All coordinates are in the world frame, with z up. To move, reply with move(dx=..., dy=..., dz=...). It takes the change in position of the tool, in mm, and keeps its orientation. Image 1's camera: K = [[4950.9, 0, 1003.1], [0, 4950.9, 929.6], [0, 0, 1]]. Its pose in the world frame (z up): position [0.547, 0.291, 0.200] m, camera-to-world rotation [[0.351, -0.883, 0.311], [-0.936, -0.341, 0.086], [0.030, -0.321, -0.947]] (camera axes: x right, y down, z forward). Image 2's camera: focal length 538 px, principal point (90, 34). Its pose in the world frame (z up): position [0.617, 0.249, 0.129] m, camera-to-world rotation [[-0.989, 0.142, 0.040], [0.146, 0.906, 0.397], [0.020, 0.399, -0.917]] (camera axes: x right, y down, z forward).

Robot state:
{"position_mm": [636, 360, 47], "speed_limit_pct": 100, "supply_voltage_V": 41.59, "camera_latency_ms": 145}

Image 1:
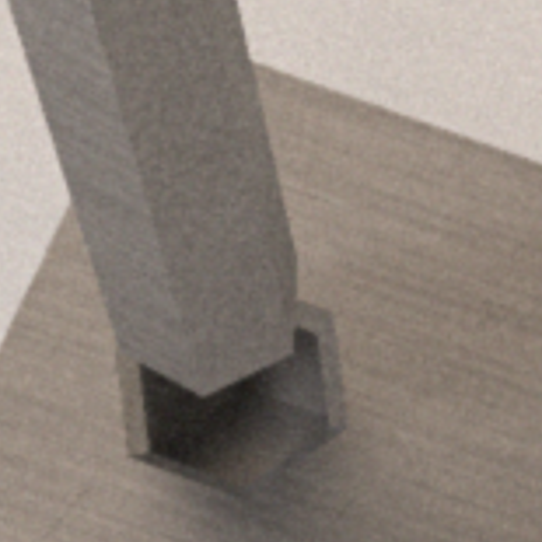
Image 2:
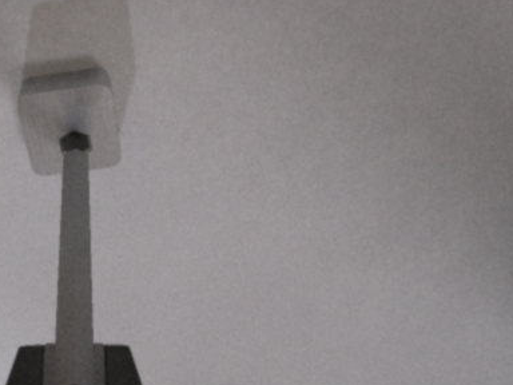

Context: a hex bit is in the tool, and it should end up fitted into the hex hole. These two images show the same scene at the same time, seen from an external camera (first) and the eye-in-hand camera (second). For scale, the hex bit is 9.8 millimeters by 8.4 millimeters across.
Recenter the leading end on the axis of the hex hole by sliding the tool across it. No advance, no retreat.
move(dx=0, dy=0, dz=0)
